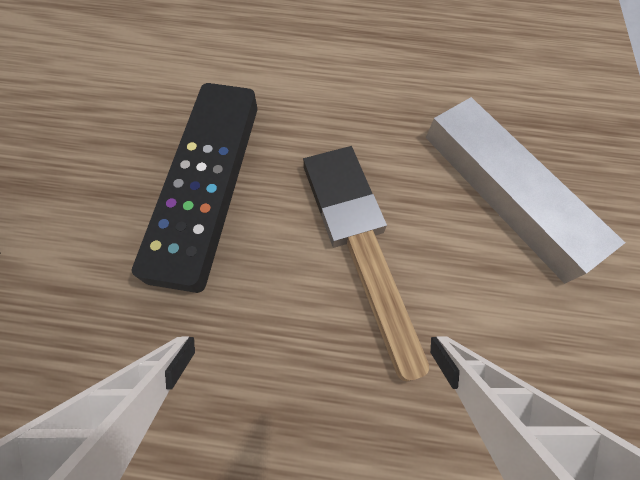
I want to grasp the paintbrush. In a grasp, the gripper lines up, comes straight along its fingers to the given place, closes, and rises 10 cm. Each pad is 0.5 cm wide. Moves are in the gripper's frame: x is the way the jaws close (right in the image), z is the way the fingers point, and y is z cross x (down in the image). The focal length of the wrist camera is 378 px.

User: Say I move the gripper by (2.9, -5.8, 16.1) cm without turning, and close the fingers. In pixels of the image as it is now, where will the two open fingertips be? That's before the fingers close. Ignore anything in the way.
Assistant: (307, 149) and (405, 150)

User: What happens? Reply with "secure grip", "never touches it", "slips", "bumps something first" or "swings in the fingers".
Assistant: never touches it

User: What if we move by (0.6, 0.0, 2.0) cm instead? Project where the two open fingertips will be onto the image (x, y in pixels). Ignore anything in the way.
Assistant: (232, 316) and (431, 316)

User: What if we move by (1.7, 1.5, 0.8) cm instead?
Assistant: (262, 376) and (474, 375)
